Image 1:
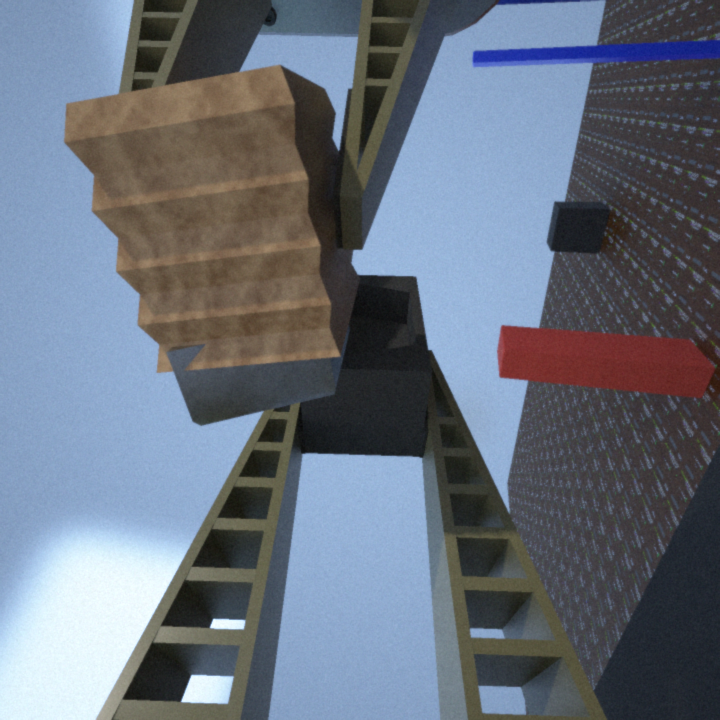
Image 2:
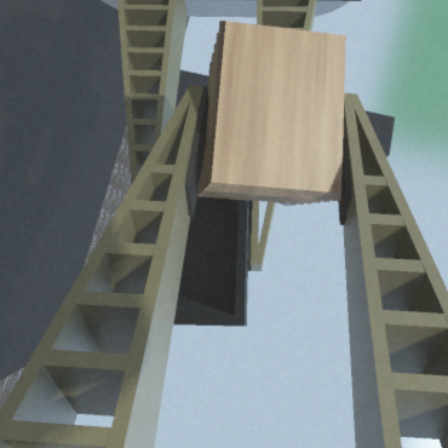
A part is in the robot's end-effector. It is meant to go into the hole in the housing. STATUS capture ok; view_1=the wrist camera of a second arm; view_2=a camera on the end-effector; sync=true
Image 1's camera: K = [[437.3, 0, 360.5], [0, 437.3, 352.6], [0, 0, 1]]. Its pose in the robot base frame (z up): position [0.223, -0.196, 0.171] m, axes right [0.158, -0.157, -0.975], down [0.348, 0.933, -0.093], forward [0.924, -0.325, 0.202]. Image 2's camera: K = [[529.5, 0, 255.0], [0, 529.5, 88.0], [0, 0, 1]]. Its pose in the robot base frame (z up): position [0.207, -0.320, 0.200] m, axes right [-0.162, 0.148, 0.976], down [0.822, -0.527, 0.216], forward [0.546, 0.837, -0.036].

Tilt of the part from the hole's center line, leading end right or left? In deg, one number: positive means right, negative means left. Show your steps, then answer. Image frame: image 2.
Leading end at (250, 137)
30 mm back along its center line: (272, 115)
If it were straight, that would be at (248, 88)
The difference has a component of 23.9 px right
At about 5.08 px/mm, that's 23.9 / 5.08 = 4.7 mm
Its back end leans asin(4.7 / 30) = 9° that way, so its leading end points left
=> -9
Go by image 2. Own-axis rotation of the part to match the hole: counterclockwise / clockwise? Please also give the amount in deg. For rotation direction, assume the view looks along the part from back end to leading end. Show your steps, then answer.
Across its leading end, its midline runs from (214, 134) to (286, 140)
Matched to the hole, that would run from (214, 135) to (286, 139)
So it's rolled about 2° clockwise
=> 2° counterclockwise
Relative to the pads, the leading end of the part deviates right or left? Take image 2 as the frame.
Left
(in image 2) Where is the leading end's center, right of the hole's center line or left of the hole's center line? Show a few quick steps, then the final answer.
Leading end at (250, 137), hole at (194, 238)
Gap along the axis ≈ 4.2 mm
Pushed straight in, it lands at (251, 142)
Its miss has a component of 53.7 px right
Scale that way ≈ 4.03 px/mm
Offset = 53.7 / 4.03 = 13.3 mm
=> Right
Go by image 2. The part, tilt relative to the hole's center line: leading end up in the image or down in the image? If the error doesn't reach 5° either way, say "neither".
Up
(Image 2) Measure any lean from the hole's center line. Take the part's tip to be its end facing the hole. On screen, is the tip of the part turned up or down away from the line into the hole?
up
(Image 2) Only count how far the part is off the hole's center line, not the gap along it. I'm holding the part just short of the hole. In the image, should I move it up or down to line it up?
down
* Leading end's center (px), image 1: (288, 367)
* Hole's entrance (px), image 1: (366, 314)
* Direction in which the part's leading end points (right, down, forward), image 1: [0.14, 0.89, 0.44]
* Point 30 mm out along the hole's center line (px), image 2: (176, 215)
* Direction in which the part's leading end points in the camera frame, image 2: [-0.15, 0.23, 0.96]
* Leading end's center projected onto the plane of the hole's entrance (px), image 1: (290, 386)
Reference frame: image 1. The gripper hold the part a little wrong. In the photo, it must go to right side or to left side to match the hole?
Right side
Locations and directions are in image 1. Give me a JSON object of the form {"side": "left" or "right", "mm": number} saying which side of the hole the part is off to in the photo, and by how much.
{"side": "left", "mm": 15.0}
